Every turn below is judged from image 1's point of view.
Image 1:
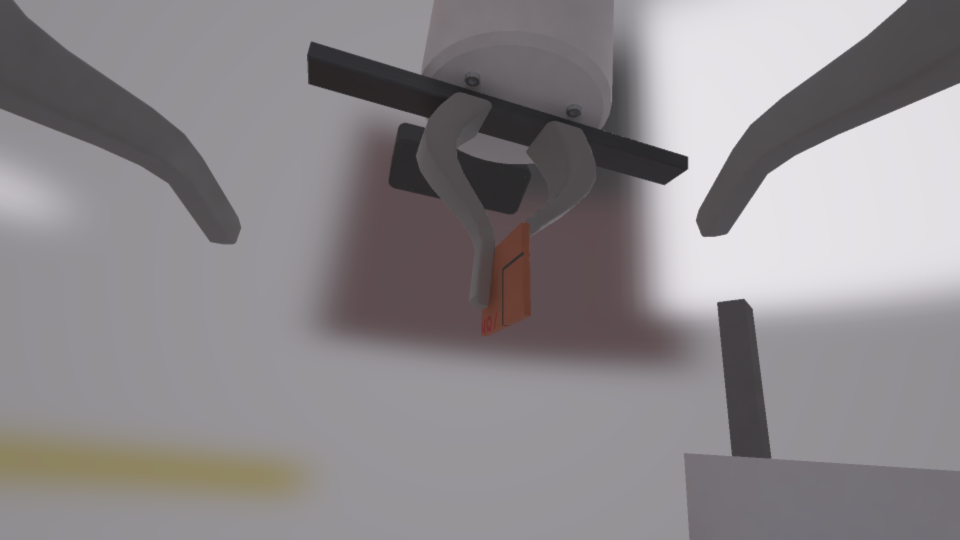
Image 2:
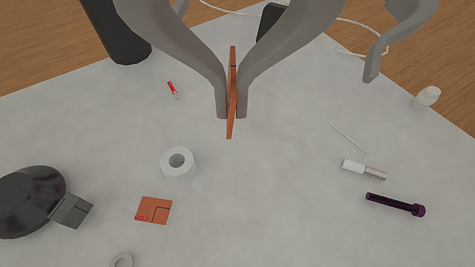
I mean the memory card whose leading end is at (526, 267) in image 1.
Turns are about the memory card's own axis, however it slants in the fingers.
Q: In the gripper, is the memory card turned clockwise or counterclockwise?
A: counterclockwise
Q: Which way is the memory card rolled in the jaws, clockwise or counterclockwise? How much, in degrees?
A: counterclockwise, 6°
